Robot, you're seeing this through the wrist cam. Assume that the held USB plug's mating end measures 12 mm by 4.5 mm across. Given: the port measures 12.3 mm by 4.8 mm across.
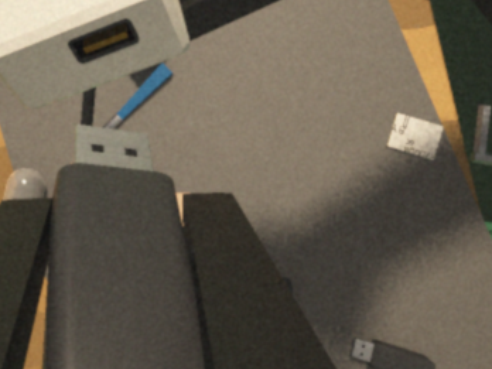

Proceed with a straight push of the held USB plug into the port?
No. Tilt the held USB plug's tail end 7° further from the camera, pivoting on its leading end. Turn it 36° anticlockwise, as seen from its tail end. Then guide it straight in.
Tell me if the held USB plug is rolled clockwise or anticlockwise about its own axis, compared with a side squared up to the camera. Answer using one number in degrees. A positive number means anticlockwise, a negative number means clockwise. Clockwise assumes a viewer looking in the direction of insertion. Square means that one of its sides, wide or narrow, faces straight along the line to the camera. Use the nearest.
-14
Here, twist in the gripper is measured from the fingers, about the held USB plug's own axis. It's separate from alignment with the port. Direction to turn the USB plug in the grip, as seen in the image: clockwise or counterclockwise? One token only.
counterclockwise
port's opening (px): [103, 41]
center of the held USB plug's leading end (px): [110, 138]
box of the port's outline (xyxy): [71, 21, 136, 60]
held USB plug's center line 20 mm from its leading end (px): [116, 230]
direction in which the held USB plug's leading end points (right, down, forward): [-0.12, -0.61, 0.79]
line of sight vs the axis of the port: 35°
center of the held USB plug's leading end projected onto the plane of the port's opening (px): [104, 41]
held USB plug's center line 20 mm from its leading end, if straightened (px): [116, 240]
